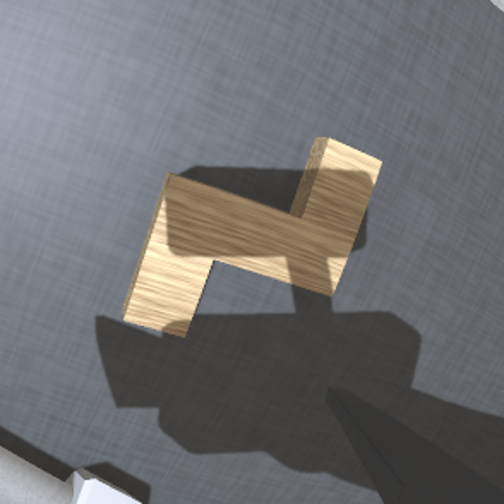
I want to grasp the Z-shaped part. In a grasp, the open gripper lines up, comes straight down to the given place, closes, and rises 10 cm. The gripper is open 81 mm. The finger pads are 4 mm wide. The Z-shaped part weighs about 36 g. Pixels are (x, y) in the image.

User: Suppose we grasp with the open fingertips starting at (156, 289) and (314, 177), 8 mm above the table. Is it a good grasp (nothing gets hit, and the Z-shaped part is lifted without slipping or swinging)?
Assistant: No
